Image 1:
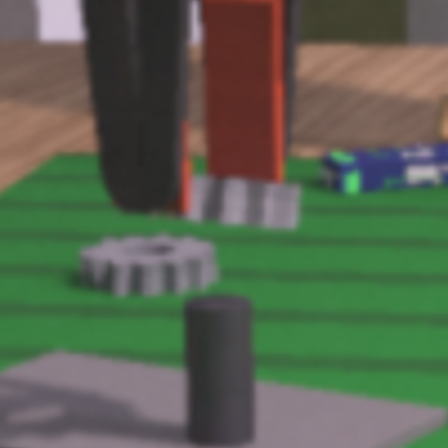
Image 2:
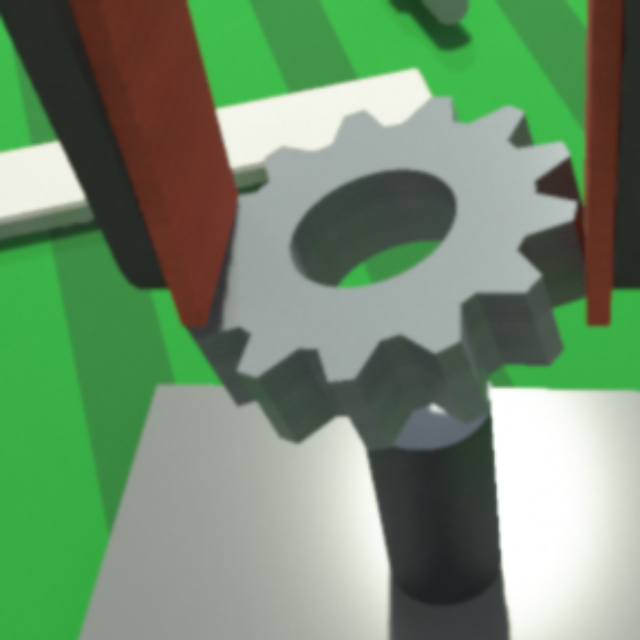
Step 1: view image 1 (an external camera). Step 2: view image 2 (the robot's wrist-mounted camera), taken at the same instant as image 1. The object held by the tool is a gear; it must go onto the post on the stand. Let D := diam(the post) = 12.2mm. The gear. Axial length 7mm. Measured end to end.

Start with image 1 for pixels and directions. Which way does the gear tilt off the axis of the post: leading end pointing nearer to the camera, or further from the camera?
Nearer

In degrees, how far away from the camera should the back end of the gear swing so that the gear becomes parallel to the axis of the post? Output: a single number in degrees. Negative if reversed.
-11

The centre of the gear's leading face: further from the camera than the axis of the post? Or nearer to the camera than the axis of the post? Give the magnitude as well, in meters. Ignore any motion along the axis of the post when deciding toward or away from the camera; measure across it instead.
Further, 0.001 m

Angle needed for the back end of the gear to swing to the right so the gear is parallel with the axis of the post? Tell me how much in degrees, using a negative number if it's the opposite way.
-6

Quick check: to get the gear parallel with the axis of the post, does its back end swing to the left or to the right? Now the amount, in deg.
Left, 6°
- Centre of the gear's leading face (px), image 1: (205,221)
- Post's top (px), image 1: (218,301)
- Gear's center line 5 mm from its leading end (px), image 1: (208,191)
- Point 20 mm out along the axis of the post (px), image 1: (215,186)
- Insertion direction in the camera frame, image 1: [0.02, 0.94, 0.35]
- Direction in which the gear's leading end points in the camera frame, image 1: [-0.09, 0.98, 0.16]
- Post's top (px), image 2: (424,398)
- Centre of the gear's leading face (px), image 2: (404,297)
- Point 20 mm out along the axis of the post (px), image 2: (400,216)
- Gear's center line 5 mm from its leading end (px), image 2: (382,249)
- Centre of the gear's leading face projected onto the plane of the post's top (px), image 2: (420,416)
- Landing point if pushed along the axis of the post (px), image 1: (207,300)

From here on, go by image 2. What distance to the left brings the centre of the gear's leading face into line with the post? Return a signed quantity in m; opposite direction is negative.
-0.001
